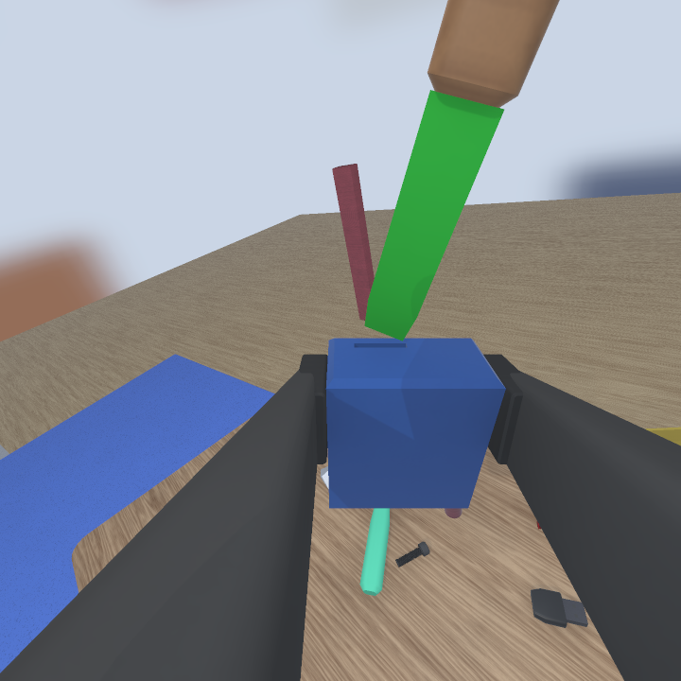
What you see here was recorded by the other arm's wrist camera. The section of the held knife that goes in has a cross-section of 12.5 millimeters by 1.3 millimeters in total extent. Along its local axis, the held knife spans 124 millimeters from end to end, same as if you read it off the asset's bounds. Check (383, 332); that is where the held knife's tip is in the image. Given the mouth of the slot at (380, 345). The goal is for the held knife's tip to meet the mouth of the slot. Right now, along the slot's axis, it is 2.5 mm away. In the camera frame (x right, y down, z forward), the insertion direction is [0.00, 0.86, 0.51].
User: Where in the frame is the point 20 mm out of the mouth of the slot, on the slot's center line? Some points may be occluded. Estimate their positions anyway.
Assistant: (385, 270)

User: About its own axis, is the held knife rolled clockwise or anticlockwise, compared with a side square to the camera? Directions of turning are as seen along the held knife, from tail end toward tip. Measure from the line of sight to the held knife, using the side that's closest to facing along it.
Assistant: clockwise

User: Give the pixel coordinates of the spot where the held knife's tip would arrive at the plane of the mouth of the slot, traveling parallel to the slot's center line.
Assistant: (383, 341)

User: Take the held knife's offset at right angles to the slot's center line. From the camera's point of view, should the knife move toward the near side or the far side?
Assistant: Toward the near side.

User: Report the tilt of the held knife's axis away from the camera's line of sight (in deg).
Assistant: 55

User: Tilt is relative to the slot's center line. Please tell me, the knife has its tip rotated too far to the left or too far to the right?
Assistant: Too far to the left.

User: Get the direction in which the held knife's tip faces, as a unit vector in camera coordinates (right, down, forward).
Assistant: [-0.20, 0.76, 0.62]

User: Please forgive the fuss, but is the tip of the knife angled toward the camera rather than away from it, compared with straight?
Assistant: No

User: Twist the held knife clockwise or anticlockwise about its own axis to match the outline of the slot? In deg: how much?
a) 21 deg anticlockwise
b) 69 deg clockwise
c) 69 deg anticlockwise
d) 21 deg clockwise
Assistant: a

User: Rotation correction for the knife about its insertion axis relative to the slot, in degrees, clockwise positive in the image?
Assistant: -21

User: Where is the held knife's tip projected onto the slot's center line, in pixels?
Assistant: (381, 337)
